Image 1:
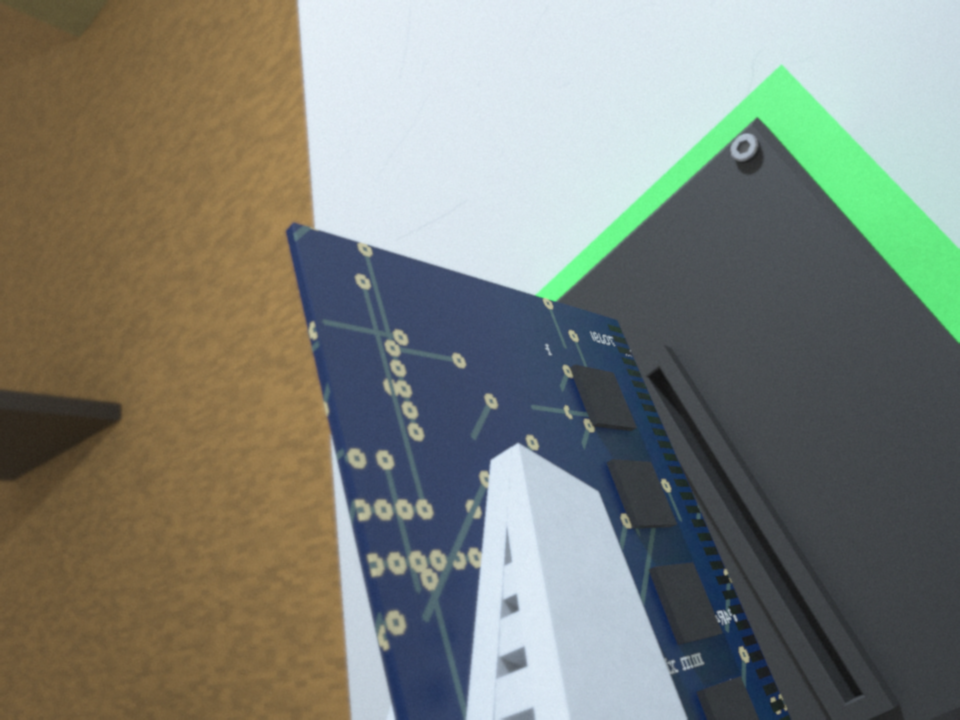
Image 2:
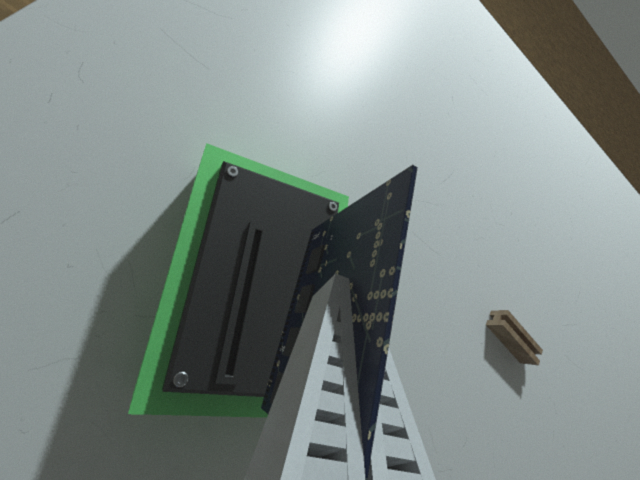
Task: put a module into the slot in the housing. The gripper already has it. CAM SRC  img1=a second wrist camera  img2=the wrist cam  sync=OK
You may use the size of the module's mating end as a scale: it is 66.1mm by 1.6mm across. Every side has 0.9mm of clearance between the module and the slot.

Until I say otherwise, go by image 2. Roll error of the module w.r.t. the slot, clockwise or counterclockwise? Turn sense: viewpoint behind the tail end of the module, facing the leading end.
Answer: clockwise
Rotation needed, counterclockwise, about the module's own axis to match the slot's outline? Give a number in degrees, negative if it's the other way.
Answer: 7
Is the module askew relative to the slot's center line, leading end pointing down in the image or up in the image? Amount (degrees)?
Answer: 1 degree down
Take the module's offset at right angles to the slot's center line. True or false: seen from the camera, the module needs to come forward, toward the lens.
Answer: True
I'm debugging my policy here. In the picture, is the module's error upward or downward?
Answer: Downward
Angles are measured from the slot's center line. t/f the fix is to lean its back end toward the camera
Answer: false
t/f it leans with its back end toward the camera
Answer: true
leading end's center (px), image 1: (698, 517)
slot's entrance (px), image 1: (741, 516)
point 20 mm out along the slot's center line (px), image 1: (691, 515)
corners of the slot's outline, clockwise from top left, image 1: (646, 376), (658, 367), (862, 695), (844, 703)
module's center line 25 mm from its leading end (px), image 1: (595, 520)
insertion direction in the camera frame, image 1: [0.66, 0.16, 0.74]
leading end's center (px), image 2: (290, 310)
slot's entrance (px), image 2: (245, 297)
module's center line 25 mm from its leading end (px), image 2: (319, 307)
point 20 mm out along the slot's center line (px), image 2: (257, 294)
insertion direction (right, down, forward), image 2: [-0.47, 0.22, 0.86]
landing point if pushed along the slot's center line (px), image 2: (259, 312)
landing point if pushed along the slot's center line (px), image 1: (795, 519)
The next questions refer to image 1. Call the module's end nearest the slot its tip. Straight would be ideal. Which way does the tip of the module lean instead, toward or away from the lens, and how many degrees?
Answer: Toward the lens, 2°
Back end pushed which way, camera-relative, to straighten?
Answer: Toward the camera.
